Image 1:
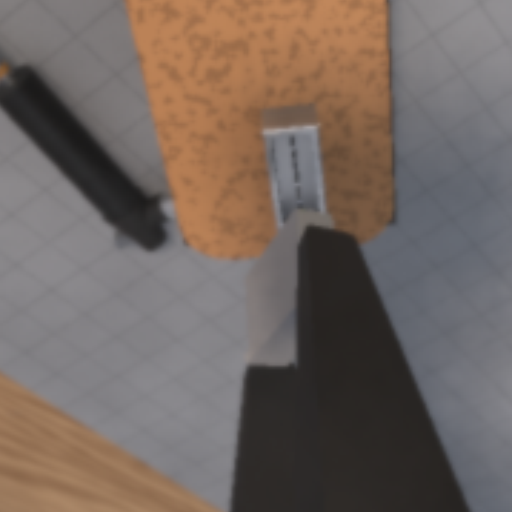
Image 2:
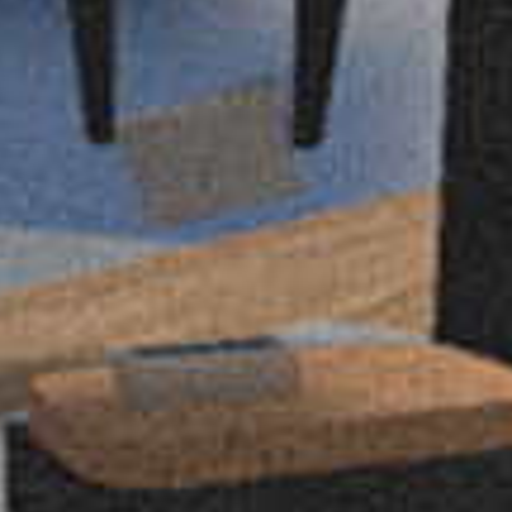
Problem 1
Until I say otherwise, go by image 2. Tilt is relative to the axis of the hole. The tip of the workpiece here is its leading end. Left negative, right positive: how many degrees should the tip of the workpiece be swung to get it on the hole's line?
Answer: -17°

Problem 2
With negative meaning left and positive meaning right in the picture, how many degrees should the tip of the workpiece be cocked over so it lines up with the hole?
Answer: -17°

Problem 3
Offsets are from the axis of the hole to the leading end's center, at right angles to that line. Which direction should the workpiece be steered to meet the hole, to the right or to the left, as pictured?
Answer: It should be steered to the left.

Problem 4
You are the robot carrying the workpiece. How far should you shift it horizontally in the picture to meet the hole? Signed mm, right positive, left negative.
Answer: -3 mm

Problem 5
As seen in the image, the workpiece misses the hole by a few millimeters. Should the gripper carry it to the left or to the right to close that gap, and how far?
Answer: To the left, 3 mm

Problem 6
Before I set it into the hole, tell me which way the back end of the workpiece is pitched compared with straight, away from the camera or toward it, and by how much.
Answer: Toward the camera by 8°

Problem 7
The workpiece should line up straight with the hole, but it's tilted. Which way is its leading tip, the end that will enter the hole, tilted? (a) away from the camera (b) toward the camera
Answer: a

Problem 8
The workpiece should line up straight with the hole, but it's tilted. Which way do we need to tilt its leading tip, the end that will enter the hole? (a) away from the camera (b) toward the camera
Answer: b

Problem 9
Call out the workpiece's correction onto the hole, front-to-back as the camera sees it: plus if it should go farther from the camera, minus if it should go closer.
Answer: -4 mm
